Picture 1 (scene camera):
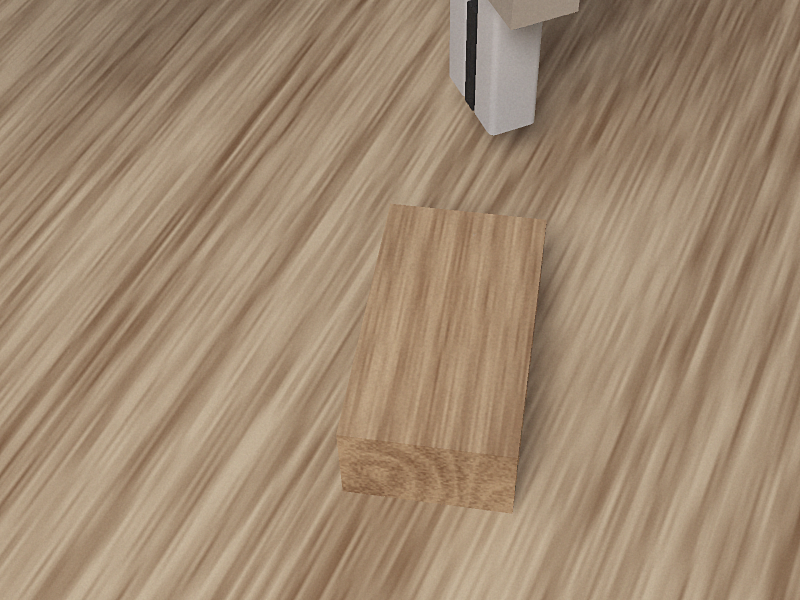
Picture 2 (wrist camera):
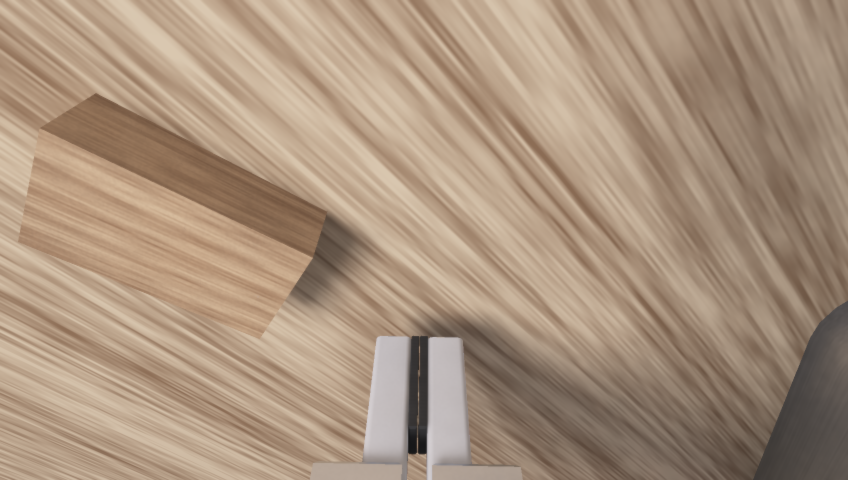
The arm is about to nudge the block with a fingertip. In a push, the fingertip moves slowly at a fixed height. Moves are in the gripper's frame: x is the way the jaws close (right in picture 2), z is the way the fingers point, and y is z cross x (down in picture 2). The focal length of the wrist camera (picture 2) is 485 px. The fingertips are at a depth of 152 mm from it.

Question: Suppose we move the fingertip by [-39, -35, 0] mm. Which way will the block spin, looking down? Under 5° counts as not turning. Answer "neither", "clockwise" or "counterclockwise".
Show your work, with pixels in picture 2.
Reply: The push goes from [419, 348] to [277, 257].
In picture 2, it goes mostly left.
The center of mass is at [184, 225]. Projected to the push's height, it's at [174, 239].
The push's line passes above the center of mass.
Pushing left, above the center of mass, turns it counterclockwise.
Answer: counterclockwise

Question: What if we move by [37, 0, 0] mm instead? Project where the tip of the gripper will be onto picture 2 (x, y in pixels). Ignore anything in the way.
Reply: [536, 351]
